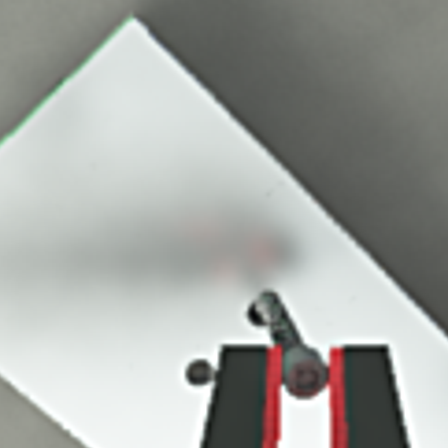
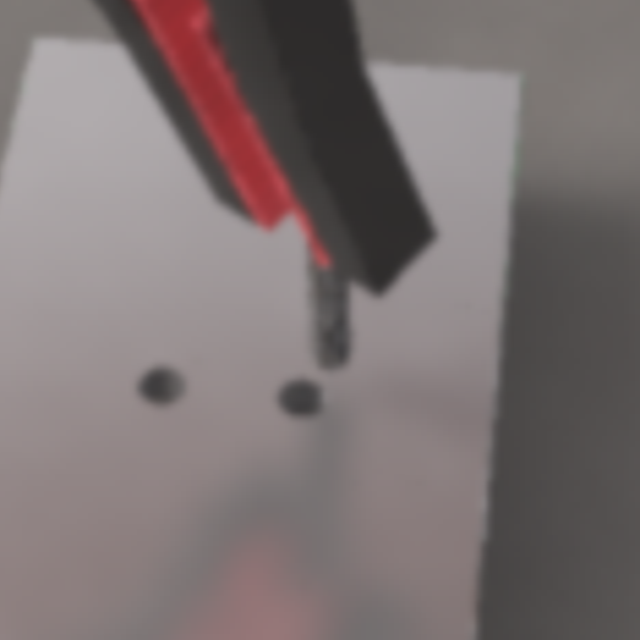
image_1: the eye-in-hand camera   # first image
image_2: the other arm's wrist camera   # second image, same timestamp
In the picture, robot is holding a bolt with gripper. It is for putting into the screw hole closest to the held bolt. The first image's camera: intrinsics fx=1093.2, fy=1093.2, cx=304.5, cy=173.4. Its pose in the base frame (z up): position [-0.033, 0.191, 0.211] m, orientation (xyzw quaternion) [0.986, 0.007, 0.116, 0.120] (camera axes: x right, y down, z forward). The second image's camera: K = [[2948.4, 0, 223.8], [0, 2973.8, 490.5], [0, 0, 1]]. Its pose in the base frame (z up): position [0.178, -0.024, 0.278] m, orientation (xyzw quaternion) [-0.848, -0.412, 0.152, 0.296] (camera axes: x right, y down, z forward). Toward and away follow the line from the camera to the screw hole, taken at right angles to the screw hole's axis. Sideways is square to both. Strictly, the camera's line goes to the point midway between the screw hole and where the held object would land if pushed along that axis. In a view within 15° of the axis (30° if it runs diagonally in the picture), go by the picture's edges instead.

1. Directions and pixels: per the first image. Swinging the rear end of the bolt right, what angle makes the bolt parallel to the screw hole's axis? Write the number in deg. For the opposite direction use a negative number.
1
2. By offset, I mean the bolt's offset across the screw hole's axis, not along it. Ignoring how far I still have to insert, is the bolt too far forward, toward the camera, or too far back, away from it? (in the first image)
It's too far forward.
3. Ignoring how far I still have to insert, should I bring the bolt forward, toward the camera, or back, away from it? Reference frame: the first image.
I should bring it back.
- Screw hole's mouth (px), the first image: (261, 313)
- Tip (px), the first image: (267, 301)
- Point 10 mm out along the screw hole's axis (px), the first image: (272, 333)
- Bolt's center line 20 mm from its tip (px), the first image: (291, 347)
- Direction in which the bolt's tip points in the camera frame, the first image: [-0.23, -0.27, 0.94]
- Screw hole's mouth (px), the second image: (302, 398)
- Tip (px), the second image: (330, 355)
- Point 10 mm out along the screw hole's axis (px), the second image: (302, 339)
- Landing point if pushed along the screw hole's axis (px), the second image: (329, 382)
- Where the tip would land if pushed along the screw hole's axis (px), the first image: (263, 293)
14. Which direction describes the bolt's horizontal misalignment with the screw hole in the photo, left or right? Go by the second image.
Right
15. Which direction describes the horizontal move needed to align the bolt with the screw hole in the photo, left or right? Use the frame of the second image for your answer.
Left
